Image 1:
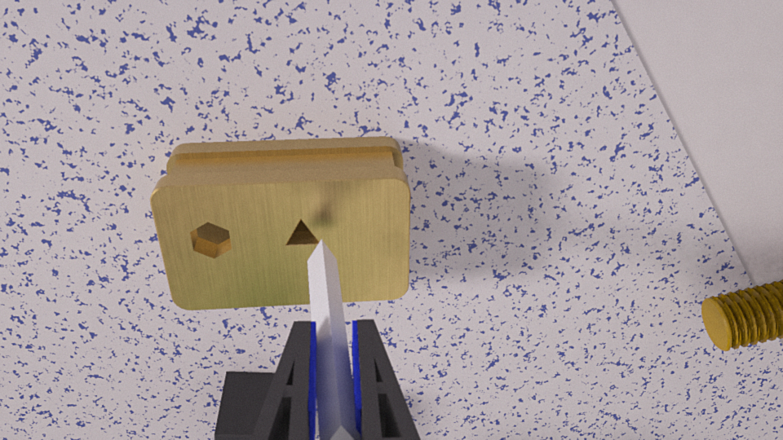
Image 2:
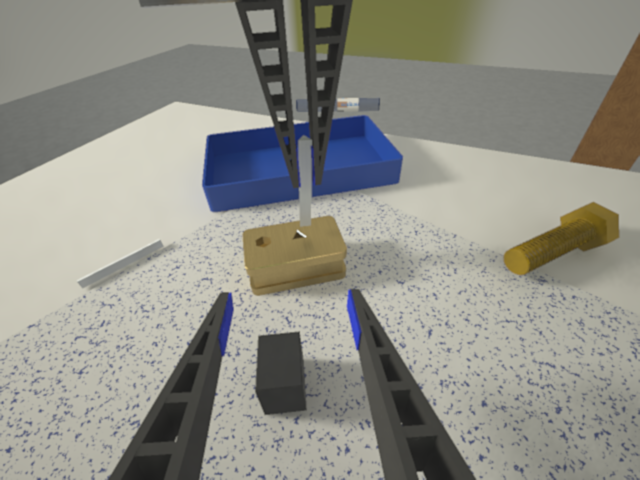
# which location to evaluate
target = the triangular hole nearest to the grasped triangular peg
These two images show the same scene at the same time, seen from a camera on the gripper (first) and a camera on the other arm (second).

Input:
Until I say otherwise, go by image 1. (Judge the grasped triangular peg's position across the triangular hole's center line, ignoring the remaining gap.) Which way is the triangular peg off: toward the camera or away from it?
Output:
Toward the camera, 0.9 mm.

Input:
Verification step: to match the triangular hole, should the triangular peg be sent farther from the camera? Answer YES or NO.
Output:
YES

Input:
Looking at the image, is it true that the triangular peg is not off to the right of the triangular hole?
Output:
No

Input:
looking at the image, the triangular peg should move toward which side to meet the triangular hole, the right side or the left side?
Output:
the left side

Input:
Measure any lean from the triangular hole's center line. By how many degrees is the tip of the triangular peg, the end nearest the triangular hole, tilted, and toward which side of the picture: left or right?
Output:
4° to the left
